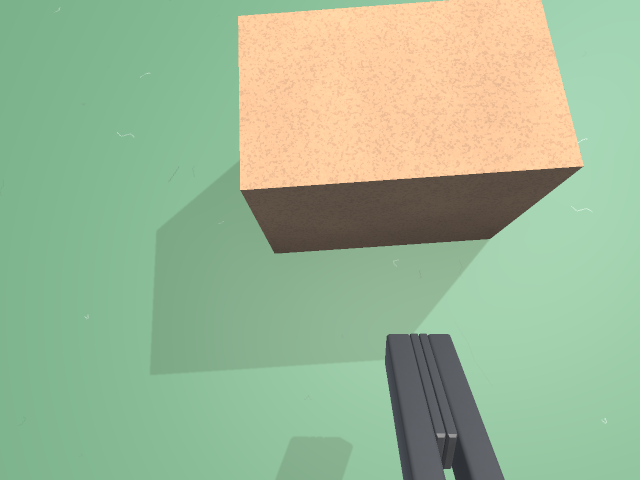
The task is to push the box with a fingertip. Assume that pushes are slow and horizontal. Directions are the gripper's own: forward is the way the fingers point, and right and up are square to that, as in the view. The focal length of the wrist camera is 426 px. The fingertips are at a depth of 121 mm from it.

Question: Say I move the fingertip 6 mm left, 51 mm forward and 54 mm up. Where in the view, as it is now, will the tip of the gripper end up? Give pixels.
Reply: (384, 119)

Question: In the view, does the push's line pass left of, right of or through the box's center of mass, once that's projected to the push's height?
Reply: Through it

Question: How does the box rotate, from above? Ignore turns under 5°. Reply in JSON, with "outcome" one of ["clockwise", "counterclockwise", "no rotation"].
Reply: {"outcome": "no rotation"}
